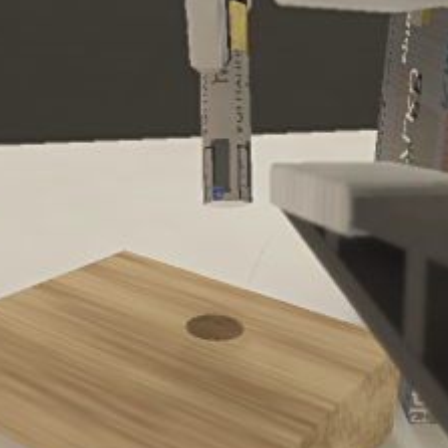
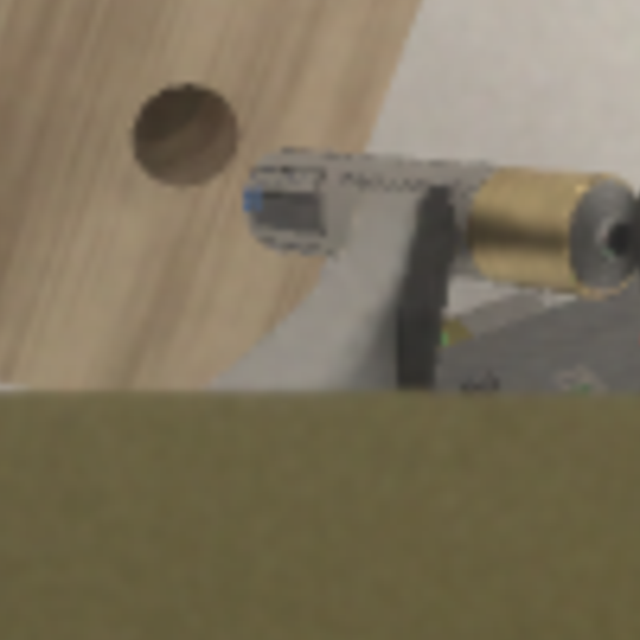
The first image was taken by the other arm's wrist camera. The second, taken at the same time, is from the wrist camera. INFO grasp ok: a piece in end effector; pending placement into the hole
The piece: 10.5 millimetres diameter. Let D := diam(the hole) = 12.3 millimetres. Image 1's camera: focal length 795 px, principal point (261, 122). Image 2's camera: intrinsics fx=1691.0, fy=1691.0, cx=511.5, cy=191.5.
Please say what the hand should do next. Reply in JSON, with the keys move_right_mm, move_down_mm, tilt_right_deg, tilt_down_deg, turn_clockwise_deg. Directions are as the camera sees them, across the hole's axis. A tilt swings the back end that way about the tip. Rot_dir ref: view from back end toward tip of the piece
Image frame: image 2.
{"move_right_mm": -5.0, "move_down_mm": 0.1, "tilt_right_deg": -24, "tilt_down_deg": 10, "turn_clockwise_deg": 0}
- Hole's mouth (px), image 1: (214, 327)
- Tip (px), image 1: (227, 204)
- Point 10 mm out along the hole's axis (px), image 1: (218, 282)
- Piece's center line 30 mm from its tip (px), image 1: (224, 67)
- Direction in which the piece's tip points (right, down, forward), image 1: [0.03, 0.97, -0.25]
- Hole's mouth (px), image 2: (185, 136)
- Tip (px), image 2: (283, 199)
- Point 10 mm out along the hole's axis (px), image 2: (203, 162)
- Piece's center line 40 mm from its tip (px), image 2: (572, 232)
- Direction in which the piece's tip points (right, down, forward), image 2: [-0.71, -0.07, 0.70]
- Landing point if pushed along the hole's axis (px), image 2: (228, 130)
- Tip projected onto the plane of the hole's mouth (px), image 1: (219, 317)

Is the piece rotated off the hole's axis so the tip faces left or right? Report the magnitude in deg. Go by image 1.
Right, 5 degrees

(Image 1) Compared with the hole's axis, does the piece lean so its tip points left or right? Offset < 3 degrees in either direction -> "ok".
Right
